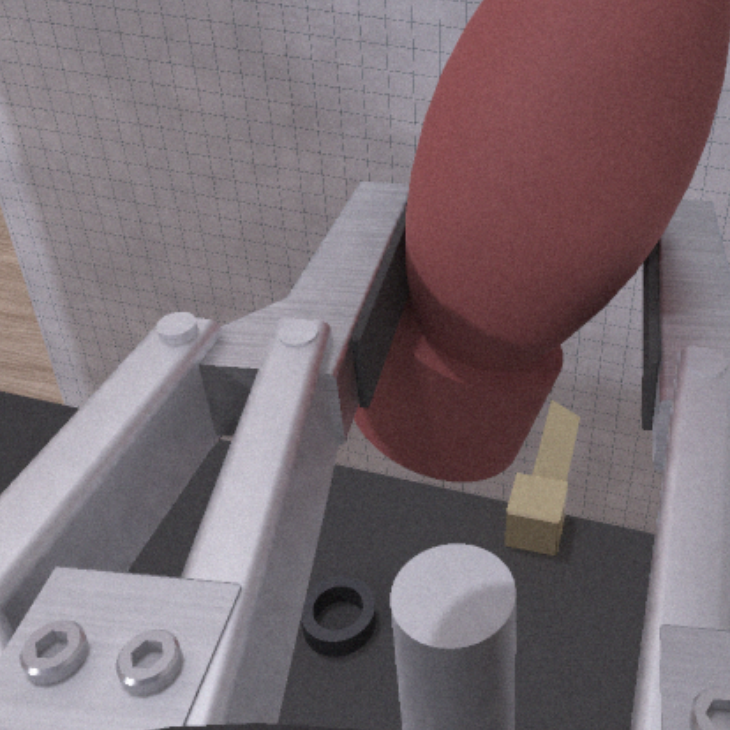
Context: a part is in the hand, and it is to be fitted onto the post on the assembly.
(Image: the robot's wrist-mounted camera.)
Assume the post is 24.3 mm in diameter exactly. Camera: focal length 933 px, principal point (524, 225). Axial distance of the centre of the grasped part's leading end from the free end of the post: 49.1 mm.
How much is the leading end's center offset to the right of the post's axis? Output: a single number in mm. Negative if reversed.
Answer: -1.6

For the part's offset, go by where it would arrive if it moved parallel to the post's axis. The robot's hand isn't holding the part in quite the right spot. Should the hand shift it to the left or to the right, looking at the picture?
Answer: It should shift it to the right.
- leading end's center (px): (435, 414)
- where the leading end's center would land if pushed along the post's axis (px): (445, 613)
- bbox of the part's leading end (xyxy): [348, 354, 519, 483]
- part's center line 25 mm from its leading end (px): (490, 294)

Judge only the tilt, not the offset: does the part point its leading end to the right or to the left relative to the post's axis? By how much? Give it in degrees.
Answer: left, 22°

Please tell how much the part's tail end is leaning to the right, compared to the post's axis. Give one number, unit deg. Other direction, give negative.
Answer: 22
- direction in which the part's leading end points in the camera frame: [-0.37, 0.82, 0.43]

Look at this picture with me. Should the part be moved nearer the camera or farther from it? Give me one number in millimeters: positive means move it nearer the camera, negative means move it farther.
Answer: -4.5 mm

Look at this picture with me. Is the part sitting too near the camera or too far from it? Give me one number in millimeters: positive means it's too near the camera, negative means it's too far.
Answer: +4.5 mm
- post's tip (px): (453, 593)
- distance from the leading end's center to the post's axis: 4.7 mm
